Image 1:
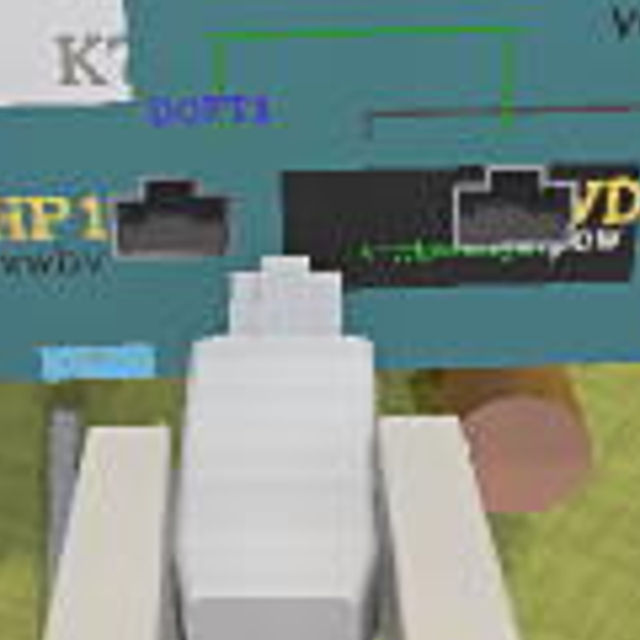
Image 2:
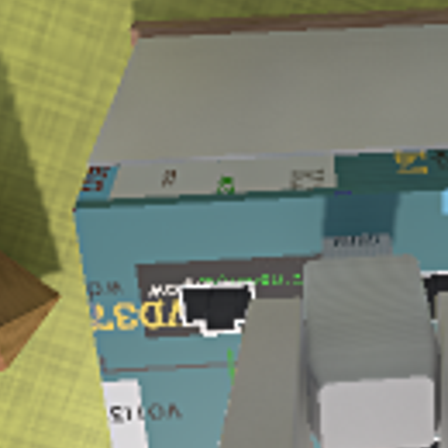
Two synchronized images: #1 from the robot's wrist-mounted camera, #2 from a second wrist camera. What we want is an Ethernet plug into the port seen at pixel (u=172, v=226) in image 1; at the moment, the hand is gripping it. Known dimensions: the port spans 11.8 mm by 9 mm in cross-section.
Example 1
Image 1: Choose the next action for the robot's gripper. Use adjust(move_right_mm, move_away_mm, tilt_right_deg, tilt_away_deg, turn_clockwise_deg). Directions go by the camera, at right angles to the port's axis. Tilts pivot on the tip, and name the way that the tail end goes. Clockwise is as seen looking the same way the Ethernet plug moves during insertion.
adjust(-12.7, -8.0, 1, -4, 0)
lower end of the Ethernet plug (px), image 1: x=287, y=295
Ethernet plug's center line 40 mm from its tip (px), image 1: x=276, y=563
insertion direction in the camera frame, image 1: [-0.02, -0.53, 0.85]
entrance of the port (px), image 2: x=426, y=292
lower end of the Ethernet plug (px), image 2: x=356, y=252
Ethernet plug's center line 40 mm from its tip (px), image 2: x=372, y=377
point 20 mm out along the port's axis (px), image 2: x=436, y=358
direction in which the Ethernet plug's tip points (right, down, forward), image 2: [-0.10, -0.38, 0.92]
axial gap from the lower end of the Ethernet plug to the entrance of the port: 0.5 mm
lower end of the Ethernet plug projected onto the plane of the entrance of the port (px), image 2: x=356, y=251
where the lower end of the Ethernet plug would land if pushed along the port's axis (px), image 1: x=287, y=293

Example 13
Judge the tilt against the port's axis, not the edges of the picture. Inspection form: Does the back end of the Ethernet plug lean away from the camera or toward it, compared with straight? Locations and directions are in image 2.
The back end leans 4° toward the camera.

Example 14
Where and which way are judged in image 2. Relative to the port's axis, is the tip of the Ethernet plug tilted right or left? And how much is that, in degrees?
left, 2 degrees

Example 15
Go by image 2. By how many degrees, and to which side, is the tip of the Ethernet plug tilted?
2° to the left
